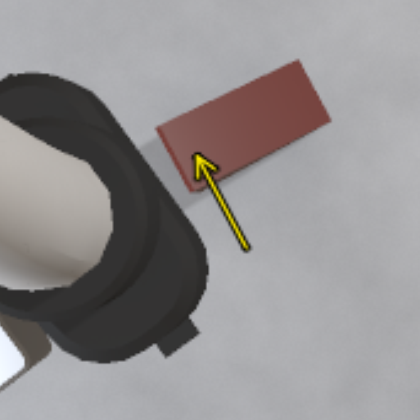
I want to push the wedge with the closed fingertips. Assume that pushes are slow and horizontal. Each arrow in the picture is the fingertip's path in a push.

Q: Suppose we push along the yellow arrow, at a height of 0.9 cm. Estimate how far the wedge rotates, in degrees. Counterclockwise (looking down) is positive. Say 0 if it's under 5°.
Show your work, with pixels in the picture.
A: The push goes from (246, 248) to (197, 156).
In the picture, it goes mostly up.
The center of mass is at (227, 135).
The push's line passes left of the center of mass.
Pushing up, left of the center of mass, turns it clockwise.
Answer: -34
